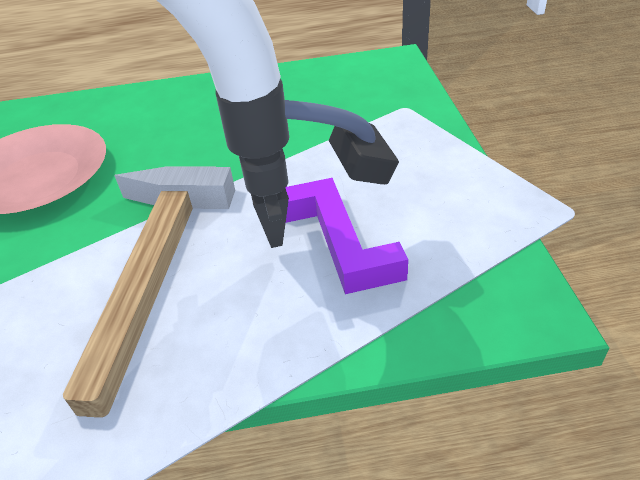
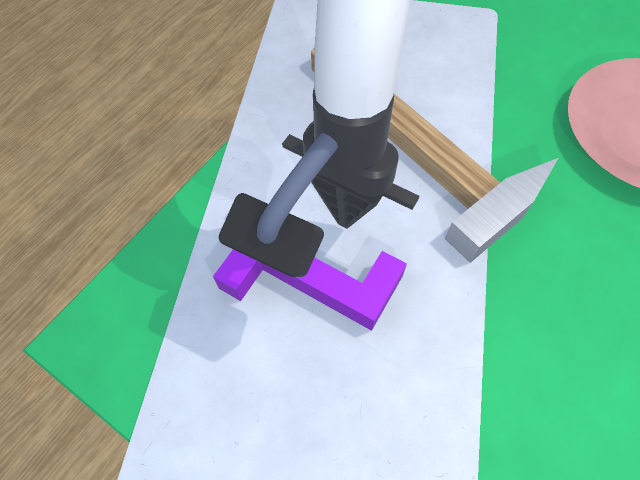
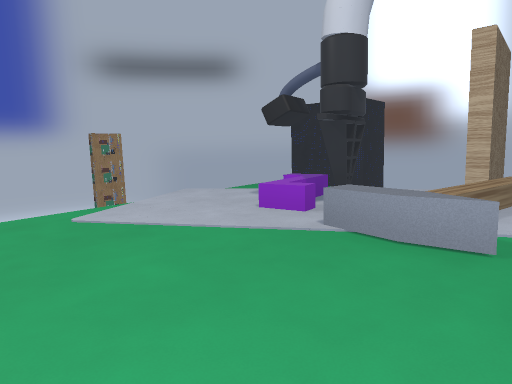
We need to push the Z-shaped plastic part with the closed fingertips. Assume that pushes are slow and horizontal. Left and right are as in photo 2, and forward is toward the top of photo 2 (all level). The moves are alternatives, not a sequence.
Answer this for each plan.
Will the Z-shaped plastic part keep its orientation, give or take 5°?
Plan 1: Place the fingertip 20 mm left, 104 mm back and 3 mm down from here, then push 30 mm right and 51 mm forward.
No
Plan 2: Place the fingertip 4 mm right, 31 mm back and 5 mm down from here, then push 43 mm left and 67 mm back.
No
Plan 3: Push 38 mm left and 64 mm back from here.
Yes
